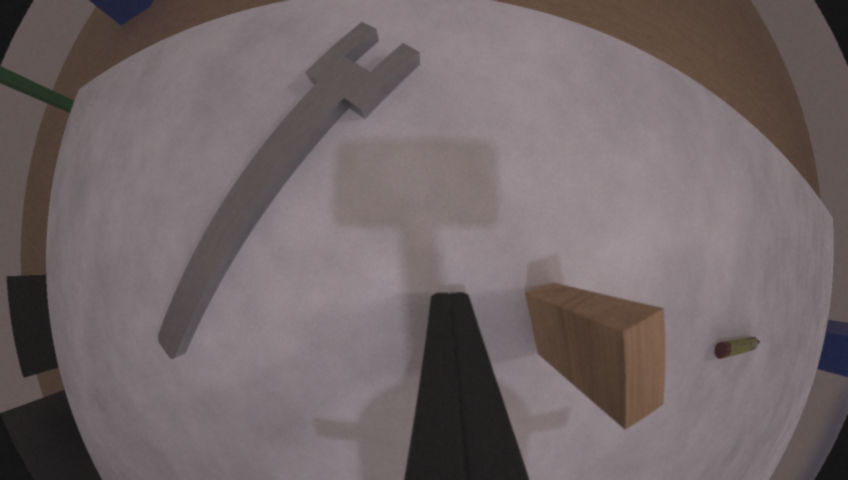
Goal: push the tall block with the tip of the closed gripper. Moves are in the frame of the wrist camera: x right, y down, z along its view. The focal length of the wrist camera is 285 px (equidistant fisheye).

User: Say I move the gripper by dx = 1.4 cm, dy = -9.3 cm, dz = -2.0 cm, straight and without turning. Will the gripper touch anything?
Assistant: No.

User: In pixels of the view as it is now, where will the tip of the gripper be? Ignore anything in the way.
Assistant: (487, 43)

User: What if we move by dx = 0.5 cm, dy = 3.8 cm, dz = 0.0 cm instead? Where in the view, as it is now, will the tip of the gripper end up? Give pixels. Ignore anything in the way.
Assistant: (460, 387)
